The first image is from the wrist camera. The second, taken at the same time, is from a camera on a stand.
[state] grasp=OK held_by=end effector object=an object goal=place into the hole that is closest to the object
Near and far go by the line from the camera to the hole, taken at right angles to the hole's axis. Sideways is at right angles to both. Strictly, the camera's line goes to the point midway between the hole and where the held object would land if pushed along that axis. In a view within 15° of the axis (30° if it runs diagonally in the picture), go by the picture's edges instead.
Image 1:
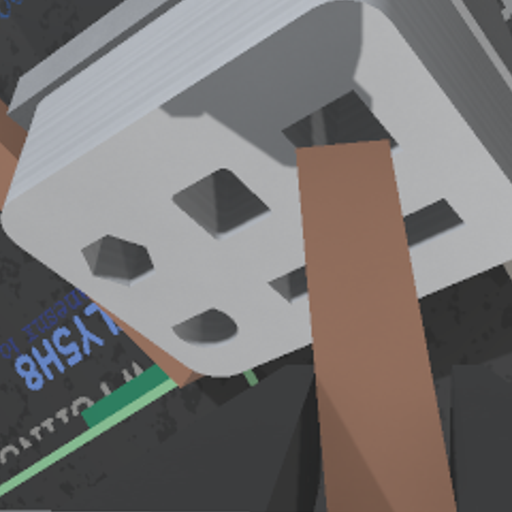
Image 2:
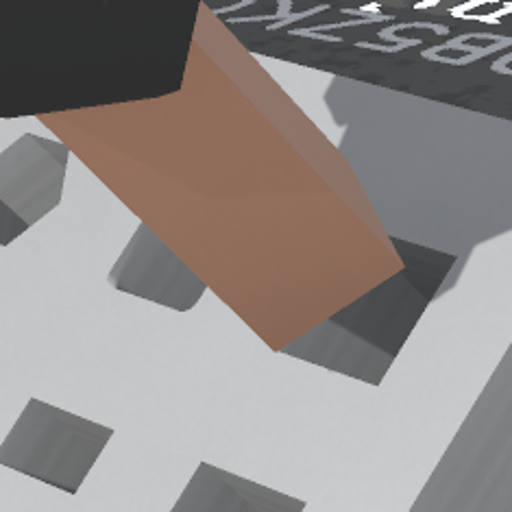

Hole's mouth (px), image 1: (342, 140)
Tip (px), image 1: (344, 180)
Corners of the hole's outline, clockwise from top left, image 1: (280, 130), (353, 89), (403, 150), (333, 186)
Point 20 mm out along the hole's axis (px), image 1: (337, 221)
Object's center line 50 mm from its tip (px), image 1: (375, 410)
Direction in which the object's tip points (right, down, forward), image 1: [-0.09, -0.79, 0.60]
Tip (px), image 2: (311, 255)
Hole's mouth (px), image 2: (363, 303)
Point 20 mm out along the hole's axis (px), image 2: (257, 199)
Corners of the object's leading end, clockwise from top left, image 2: (222, 244), (348, 160), (405, 267), (274, 352)
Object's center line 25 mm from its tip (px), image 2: (194, 133)
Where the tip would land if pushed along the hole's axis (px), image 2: (365, 308)
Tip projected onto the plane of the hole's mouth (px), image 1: (346, 140)

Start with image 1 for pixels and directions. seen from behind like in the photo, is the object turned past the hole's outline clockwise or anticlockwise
clockwise

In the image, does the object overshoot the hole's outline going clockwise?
Yes.

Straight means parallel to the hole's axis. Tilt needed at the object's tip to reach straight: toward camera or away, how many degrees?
Toward, 4°

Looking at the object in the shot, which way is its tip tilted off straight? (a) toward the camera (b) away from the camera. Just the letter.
b

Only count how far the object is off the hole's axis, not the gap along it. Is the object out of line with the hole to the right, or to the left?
right

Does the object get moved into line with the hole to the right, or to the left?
left

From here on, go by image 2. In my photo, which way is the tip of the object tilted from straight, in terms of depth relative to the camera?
Away from the camera

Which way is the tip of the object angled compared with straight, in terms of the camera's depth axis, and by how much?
Away from the camera, 8°
